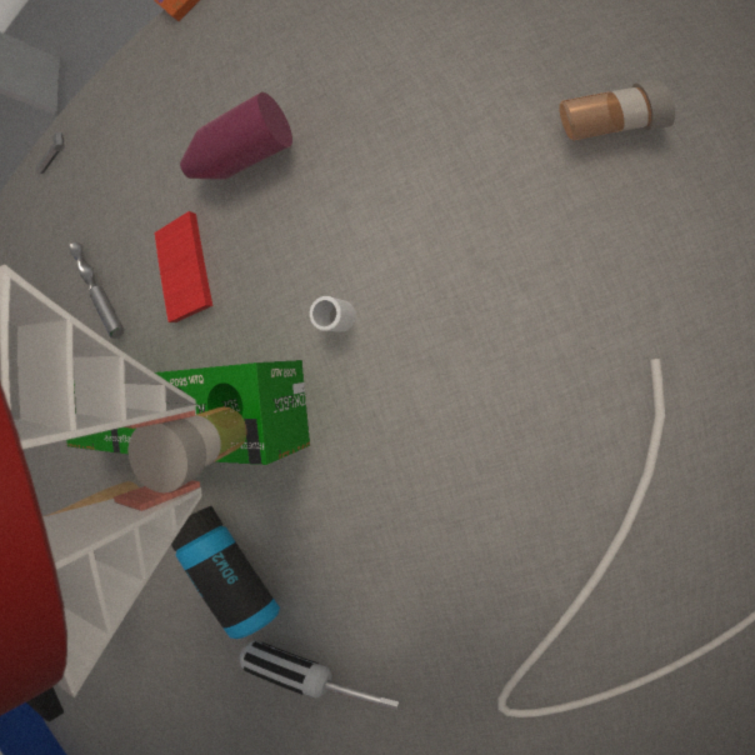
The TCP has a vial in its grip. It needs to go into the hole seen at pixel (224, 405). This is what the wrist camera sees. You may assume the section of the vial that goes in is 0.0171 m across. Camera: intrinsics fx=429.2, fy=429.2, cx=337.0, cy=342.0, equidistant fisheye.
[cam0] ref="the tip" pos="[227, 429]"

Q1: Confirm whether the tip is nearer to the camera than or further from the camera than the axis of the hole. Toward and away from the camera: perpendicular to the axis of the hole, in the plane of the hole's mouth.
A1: nearer
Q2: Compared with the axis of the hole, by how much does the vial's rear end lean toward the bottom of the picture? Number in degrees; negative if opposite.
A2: 3
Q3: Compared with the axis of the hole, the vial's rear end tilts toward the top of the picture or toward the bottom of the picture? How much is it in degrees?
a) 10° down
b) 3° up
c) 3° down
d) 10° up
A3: c
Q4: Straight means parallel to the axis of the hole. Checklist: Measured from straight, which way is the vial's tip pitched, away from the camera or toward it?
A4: The tip is pitched 13° away from the camera.
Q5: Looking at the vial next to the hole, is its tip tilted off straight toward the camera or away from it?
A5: Its tip is tilted off away from the camera.
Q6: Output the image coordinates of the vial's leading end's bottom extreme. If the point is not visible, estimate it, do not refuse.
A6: [232, 448]
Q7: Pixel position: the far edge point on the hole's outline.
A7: [208, 409]
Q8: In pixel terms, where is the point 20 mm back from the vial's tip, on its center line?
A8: [202, 439]
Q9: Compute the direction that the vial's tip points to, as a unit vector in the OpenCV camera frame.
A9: [0.18, 0.01, 0.98]
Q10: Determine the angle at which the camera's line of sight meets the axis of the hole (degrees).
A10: 39
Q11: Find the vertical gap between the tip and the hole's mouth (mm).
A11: 10.6
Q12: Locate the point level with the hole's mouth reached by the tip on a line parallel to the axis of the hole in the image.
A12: [243, 424]
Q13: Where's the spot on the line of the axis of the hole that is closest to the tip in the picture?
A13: [207, 408]
